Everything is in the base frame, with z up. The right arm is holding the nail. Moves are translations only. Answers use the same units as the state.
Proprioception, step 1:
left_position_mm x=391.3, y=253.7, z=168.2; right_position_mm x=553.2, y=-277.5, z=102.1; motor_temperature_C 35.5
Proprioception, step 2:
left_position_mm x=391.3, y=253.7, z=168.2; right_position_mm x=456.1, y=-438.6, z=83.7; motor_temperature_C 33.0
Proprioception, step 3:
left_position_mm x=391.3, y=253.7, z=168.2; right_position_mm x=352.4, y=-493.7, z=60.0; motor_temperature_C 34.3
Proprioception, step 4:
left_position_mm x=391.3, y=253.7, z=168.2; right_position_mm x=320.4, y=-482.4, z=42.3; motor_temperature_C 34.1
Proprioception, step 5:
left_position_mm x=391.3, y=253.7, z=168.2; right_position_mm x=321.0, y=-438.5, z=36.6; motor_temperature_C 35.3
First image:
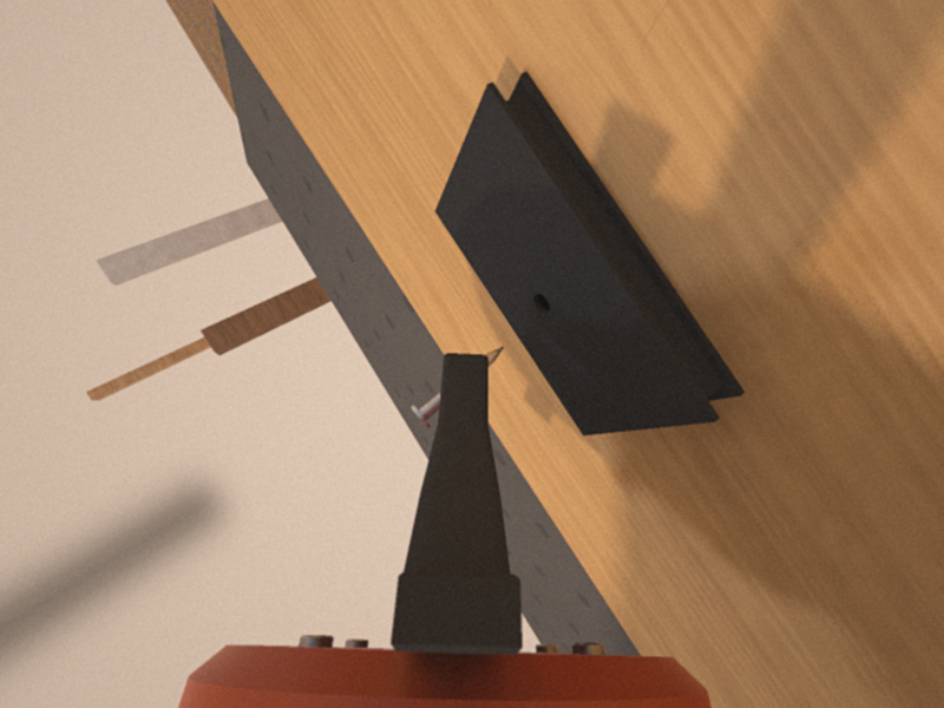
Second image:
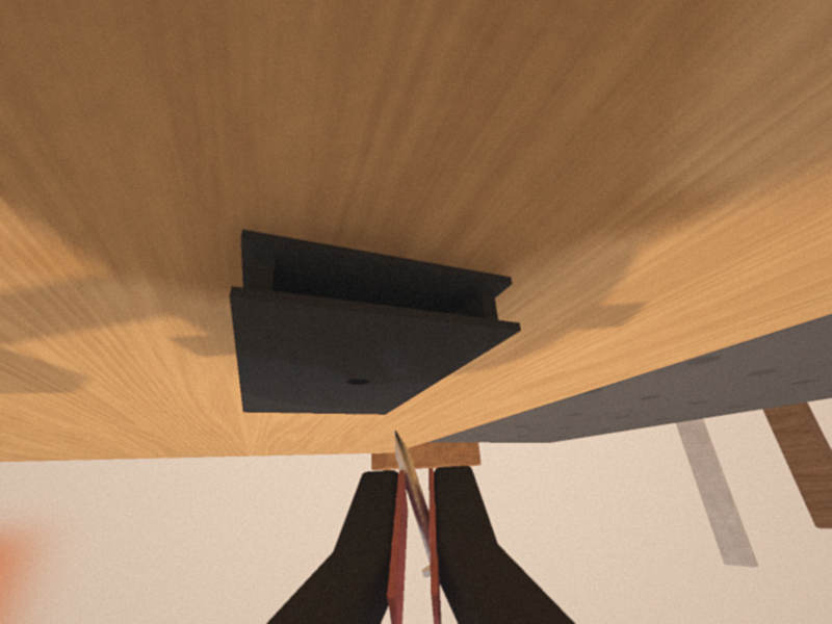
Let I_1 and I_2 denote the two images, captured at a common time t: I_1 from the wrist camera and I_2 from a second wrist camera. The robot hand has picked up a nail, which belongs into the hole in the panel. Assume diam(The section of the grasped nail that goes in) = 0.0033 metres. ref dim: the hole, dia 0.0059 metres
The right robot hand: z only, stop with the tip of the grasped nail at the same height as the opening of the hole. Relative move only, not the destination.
x=0.0, y=0.0, z=-12.3
